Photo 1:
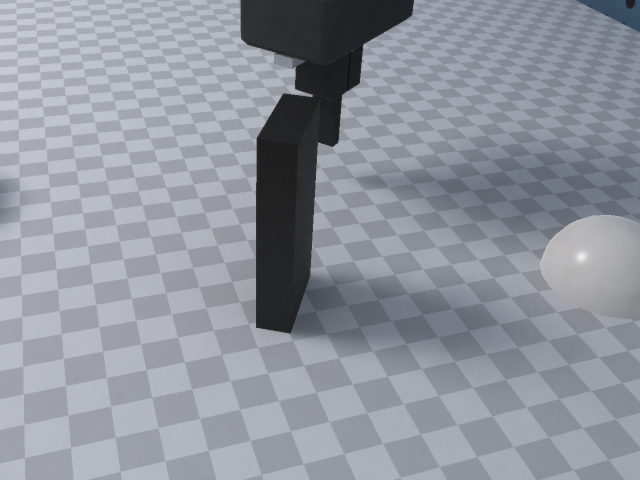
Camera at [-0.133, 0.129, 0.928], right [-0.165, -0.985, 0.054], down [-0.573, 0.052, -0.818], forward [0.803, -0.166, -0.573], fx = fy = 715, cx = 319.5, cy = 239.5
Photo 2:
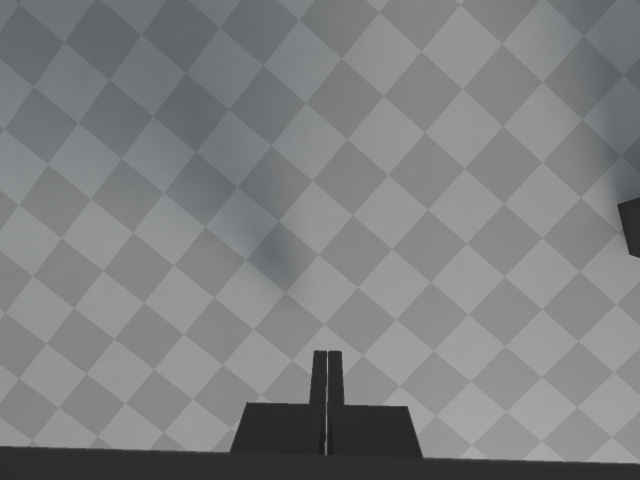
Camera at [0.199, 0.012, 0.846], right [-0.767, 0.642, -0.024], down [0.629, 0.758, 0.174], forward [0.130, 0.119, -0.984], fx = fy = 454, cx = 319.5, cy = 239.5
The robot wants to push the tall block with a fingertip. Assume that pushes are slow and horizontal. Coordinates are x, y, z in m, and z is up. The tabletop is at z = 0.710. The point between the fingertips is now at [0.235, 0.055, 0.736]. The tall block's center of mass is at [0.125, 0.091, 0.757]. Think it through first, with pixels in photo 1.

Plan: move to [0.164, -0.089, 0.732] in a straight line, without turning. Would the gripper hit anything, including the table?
Path of the gripper's tip: [324, 141] to [608, 200]
Height above the table: 0.026 m to 0.022 m
Nothing is in the way.
Answer: No
